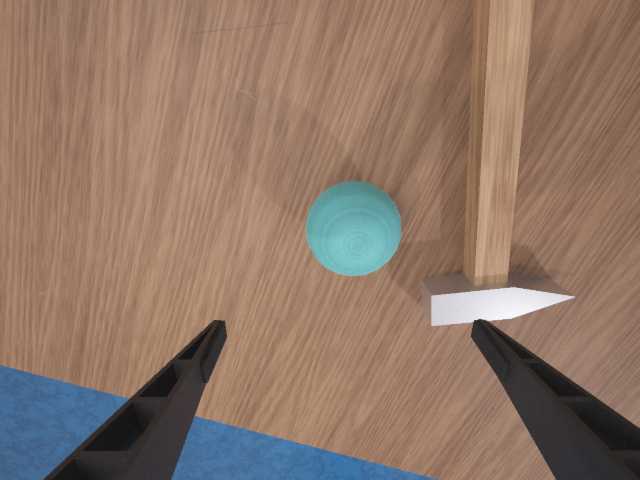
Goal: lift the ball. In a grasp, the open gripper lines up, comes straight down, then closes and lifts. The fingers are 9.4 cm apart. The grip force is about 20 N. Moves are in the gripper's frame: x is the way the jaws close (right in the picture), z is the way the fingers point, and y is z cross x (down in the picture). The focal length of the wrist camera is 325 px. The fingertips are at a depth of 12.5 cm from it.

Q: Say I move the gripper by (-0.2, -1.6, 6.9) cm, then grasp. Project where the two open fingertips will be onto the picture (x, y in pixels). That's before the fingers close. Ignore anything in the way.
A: (252, 229) and (419, 228)

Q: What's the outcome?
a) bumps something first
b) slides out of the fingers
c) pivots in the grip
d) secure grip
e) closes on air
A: d

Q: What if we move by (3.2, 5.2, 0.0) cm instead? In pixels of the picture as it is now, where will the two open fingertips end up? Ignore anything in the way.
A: (311, 426) and (525, 426)

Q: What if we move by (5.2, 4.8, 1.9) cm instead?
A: (353, 385) and (545, 384)
